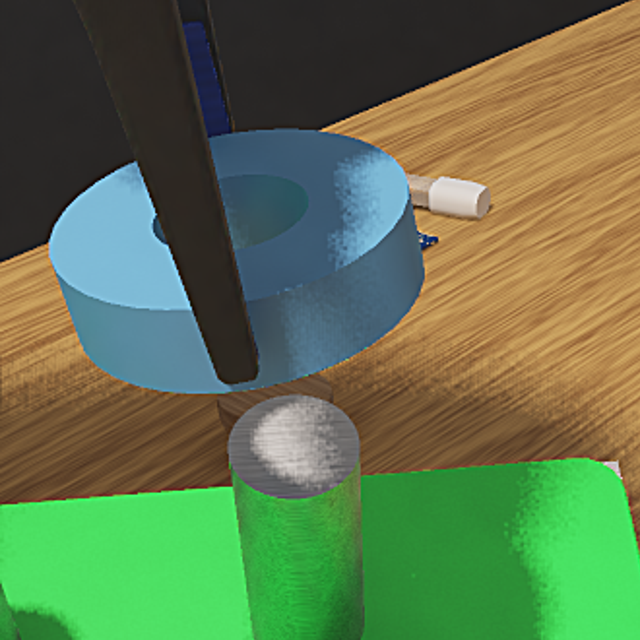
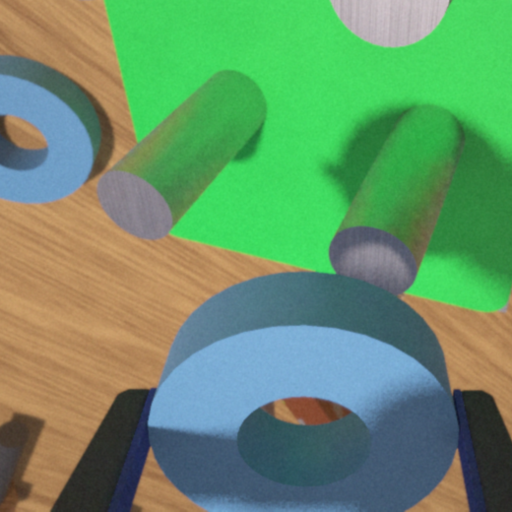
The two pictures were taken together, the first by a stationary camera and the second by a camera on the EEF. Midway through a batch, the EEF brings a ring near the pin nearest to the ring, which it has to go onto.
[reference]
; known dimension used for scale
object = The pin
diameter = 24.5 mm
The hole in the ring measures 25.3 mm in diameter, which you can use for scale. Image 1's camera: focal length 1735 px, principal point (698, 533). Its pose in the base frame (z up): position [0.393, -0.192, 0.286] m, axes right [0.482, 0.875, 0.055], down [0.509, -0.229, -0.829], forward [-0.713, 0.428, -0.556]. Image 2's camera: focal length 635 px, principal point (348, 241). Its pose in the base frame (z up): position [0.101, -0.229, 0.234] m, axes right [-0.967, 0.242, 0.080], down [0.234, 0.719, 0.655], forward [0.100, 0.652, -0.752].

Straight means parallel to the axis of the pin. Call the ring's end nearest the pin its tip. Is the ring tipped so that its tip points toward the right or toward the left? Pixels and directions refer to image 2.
Its tip points toward the left.

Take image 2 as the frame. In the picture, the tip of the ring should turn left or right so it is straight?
right

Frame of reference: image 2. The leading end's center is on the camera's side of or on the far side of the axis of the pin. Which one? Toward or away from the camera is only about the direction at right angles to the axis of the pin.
Camera's side

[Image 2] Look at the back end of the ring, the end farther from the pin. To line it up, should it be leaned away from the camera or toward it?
Away

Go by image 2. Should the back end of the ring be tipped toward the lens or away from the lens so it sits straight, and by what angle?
Away from the lens, 14°
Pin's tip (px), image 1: (294, 446)
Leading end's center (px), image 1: (253, 294)
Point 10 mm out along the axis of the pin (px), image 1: (291, 414)
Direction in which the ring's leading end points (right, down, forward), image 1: [0.07, 0.76, 0.64]
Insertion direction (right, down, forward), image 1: [-0.14, 0.55, 0.83]
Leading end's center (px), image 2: (308, 383)
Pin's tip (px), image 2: (371, 263)
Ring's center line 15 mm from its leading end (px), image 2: (304, 441)
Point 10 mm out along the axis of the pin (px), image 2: (360, 288)
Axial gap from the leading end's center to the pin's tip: 44.6 mm
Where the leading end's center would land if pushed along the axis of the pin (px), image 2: (370, 249)
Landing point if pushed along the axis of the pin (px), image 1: (269, 450)
